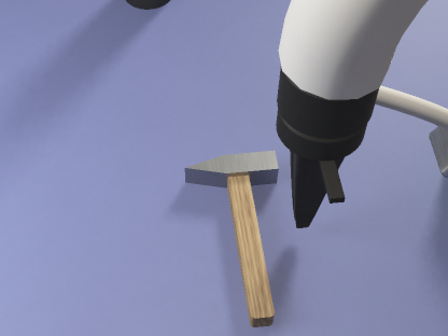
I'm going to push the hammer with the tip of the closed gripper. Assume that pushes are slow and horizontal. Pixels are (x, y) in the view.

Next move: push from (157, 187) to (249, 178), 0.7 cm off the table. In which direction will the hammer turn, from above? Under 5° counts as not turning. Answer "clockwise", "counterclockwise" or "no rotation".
no rotation
